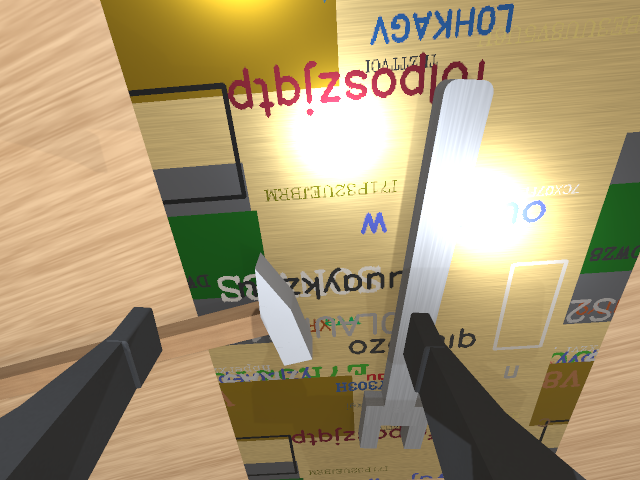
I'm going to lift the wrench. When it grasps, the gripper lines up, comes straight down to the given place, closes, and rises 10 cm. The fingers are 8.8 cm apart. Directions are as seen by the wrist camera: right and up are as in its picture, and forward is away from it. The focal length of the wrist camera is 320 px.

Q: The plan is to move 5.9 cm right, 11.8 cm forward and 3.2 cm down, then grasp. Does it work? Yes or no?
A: Yes

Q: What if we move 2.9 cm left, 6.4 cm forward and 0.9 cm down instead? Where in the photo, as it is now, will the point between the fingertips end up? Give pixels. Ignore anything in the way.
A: (244, 314)

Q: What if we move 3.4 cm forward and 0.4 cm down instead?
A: (291, 318)
